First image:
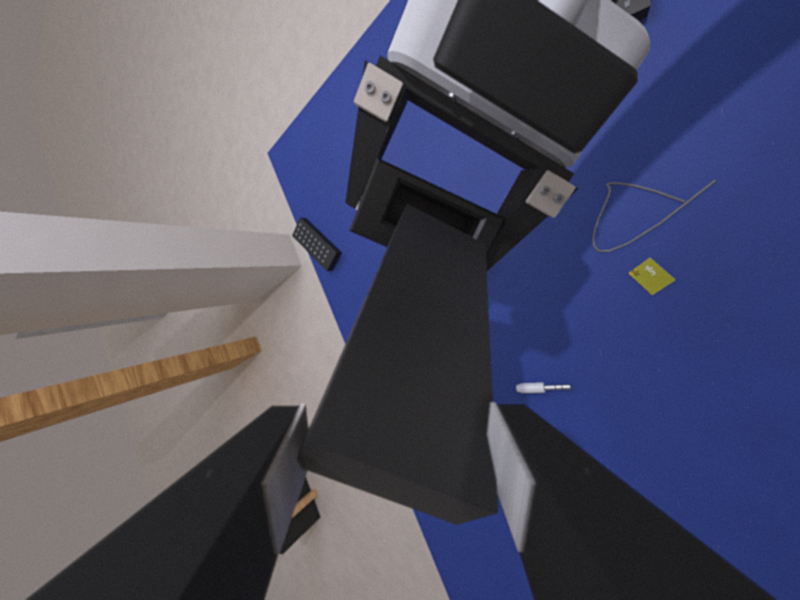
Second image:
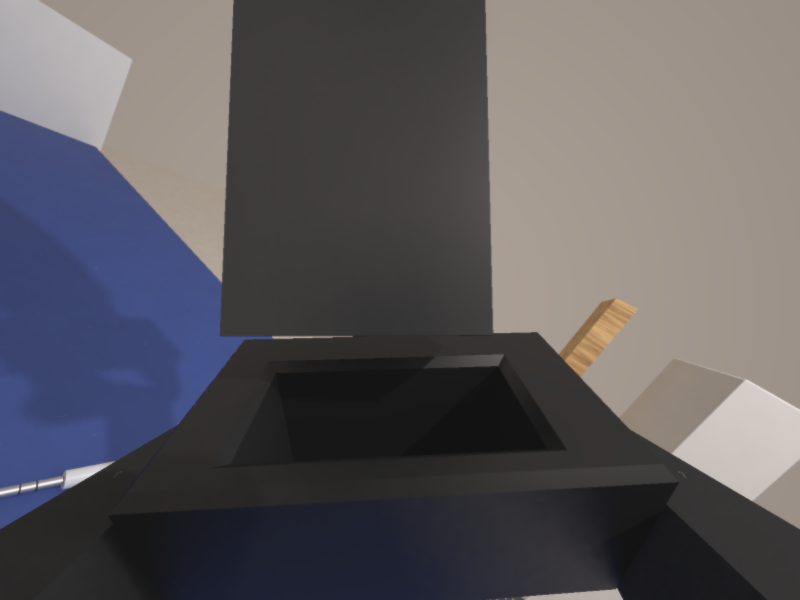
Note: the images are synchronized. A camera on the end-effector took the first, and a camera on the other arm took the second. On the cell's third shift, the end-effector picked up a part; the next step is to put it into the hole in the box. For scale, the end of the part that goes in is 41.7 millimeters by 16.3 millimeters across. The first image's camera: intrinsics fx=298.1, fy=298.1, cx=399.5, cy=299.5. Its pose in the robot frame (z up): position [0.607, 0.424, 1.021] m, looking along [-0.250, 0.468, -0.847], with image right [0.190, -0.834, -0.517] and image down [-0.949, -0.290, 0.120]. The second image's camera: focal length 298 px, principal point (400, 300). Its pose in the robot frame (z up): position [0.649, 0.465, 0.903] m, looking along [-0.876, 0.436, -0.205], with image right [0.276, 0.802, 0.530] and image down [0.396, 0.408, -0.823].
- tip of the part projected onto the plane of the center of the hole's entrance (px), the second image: (365, 373)
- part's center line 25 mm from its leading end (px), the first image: (433, 266)
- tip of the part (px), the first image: (438, 237)
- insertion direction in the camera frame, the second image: [-0.01, 0.91, 0.41]
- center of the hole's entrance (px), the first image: (433, 220)
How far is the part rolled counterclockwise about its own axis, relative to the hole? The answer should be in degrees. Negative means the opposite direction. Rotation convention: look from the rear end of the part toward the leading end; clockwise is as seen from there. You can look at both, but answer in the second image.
-3
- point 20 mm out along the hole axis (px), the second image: (390, 290)
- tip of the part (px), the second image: (363, 334)
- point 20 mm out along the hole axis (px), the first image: (439, 220)
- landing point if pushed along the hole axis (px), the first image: (436, 236)
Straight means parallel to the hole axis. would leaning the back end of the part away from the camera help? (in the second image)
no
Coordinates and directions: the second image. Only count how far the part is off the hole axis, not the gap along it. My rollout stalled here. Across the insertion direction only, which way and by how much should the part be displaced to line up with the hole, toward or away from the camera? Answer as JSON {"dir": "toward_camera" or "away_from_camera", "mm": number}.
{"dir": "toward_camera", "mm": 6.9}
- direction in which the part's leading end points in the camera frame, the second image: [0.00, 1.00, -0.07]
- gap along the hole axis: 8.8 mm
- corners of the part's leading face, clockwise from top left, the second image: (219, 336), (265, 332), (467, 332), (493, 335)
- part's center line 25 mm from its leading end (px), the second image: (364, 198)
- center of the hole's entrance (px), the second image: (391, 397)
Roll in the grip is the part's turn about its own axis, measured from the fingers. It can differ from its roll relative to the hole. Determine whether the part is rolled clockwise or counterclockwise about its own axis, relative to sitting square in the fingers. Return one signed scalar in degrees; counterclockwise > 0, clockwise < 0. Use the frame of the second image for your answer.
-24
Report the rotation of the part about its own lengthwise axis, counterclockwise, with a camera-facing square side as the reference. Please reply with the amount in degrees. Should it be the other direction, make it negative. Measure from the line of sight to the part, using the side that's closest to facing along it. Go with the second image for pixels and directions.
-6
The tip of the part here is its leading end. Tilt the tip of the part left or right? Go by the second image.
Right
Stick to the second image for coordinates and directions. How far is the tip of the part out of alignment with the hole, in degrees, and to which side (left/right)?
2 degrees, left
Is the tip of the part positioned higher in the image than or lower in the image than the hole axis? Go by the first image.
lower
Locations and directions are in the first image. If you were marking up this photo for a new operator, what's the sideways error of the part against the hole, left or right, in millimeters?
Right, 1.7 mm
